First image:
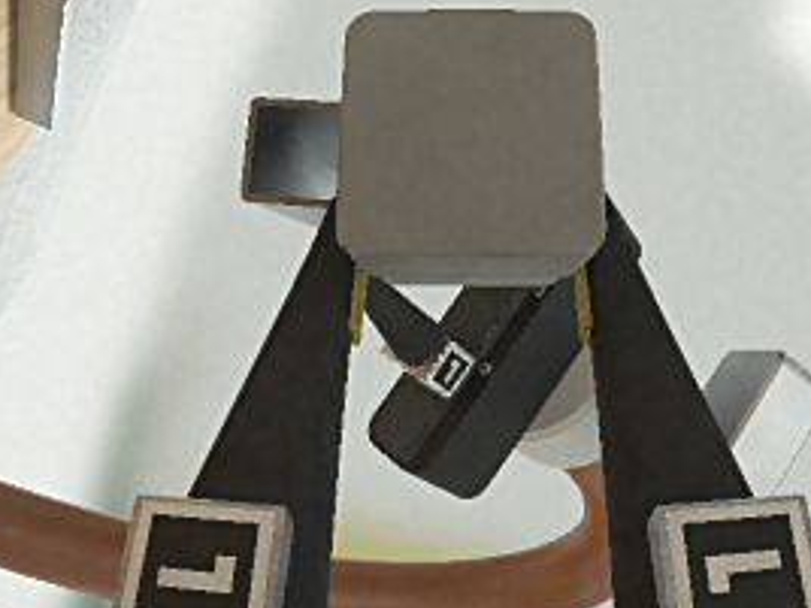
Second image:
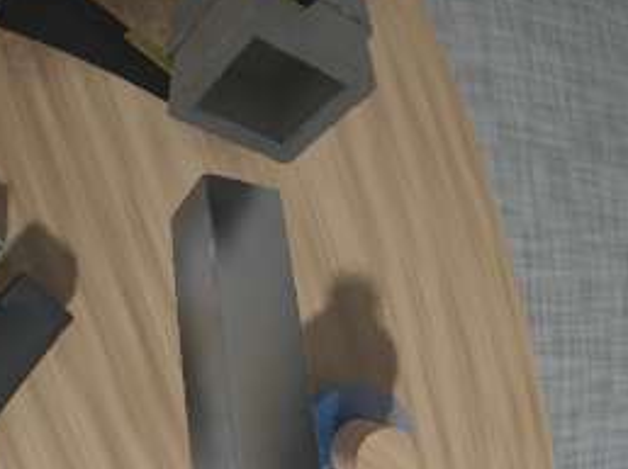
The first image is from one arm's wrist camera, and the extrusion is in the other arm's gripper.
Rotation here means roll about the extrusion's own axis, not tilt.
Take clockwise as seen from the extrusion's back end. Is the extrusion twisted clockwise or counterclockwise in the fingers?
Clockwise
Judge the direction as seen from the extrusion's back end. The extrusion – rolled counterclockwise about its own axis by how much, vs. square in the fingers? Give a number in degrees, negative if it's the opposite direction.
-31
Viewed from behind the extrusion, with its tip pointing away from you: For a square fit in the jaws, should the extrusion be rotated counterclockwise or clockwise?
Counterclockwise
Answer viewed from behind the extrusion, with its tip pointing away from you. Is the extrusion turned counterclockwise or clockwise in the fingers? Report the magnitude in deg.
Clockwise, 31 degrees
